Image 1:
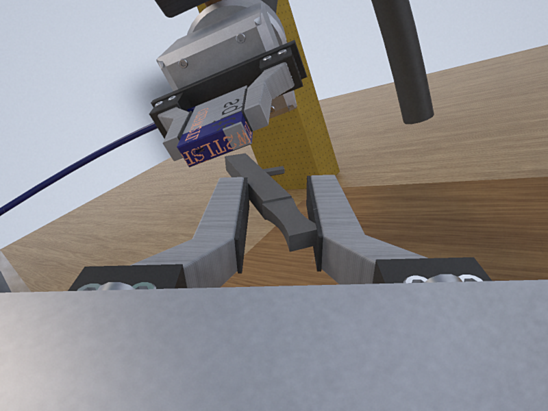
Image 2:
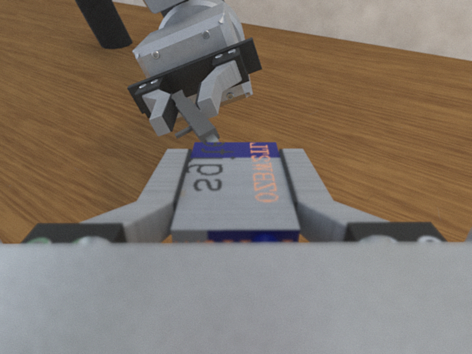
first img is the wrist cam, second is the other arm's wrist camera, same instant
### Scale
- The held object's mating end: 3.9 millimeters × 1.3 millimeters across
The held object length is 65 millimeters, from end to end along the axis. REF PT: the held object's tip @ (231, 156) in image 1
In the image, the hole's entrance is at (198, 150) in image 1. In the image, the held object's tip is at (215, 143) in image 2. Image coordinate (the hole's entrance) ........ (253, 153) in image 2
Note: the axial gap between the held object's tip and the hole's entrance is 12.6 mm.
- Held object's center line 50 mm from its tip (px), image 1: (281, 211)
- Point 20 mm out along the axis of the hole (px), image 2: (251, 131)
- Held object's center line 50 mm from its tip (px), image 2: (183, 104)
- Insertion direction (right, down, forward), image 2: [0.01, 0.50, -0.87]
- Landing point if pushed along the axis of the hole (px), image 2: (213, 158)
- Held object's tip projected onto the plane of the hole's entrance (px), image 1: (233, 142)
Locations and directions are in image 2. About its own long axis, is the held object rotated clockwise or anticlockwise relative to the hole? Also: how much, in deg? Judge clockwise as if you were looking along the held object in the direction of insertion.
Clockwise, 21°
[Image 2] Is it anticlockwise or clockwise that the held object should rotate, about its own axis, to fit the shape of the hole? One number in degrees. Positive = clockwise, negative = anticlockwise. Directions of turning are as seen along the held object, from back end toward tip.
-21
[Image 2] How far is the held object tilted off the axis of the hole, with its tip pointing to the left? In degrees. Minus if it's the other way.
-22
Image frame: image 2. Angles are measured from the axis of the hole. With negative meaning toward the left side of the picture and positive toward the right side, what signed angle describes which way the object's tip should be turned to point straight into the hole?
-22°
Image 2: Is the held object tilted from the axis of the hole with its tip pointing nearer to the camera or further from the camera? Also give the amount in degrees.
Further, 1°
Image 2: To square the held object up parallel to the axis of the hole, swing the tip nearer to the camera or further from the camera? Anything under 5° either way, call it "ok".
ok
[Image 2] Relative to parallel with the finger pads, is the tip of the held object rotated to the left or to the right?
Right
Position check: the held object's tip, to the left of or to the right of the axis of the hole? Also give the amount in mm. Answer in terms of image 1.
Right, 12.3 mm
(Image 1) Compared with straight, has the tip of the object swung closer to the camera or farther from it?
farther
